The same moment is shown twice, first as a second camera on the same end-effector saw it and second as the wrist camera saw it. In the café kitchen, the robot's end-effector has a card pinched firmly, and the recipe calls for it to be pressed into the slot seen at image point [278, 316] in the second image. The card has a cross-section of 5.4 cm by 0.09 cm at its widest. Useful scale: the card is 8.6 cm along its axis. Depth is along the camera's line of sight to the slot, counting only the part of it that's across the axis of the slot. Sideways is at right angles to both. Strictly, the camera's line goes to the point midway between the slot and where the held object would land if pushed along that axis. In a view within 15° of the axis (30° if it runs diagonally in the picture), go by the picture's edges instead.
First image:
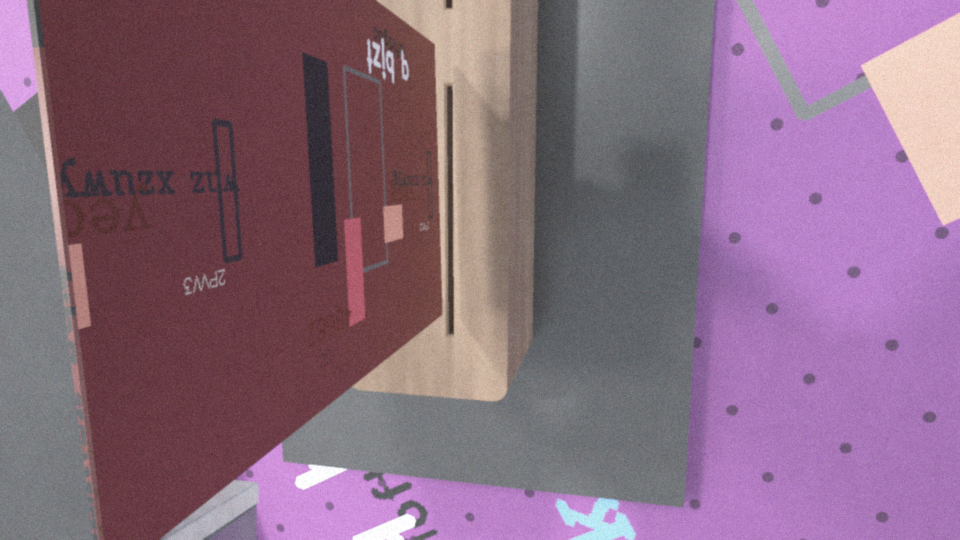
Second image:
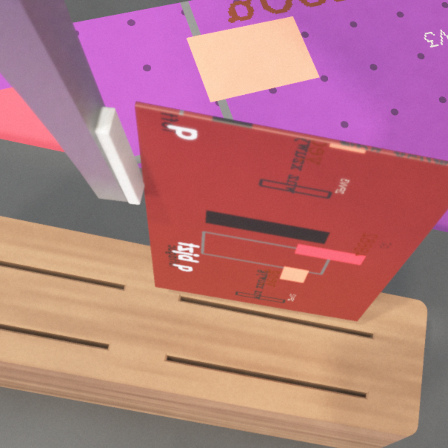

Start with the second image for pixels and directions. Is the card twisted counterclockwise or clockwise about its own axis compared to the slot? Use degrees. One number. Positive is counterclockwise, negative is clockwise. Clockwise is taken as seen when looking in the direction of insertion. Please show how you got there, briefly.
Across its tip, its midline runs from (160, 286) to (352, 319)
Matched to the slot, that would run from (161, 284) to (351, 321)
So it's rolled about 1° counterclockwise
=> 1
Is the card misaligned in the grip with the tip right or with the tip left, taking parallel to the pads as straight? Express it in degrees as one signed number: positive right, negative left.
-8
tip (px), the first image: (437, 183)
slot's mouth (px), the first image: (449, 214)
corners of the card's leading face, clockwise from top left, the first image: (430, 52), (435, 51), (442, 307), (438, 307)
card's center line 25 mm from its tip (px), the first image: (393, 185)
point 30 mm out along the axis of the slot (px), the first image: (403, 225)
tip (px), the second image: (257, 303)
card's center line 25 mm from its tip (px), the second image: (267, 270)
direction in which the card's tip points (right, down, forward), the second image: [-0.14, 0.38, 0.91]
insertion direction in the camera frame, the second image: [-0.15, 0.38, 0.91]
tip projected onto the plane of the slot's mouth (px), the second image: (254, 312)
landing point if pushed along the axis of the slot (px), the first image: (448, 183)
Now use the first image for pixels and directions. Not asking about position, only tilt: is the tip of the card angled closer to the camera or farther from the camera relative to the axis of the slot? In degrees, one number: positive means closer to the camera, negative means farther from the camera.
0
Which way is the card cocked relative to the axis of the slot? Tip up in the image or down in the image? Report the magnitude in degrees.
0°
